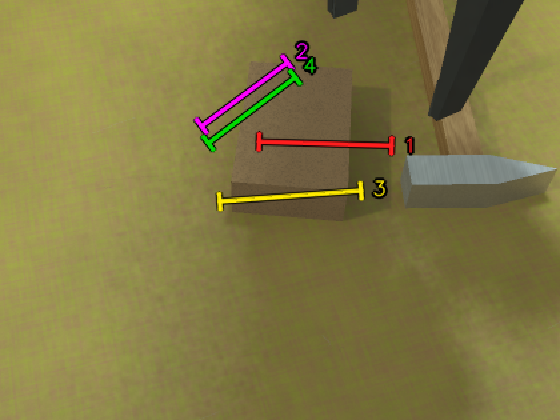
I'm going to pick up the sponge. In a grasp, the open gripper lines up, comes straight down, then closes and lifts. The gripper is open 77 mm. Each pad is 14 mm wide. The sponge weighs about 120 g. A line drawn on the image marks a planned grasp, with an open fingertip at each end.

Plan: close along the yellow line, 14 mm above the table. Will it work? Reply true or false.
true
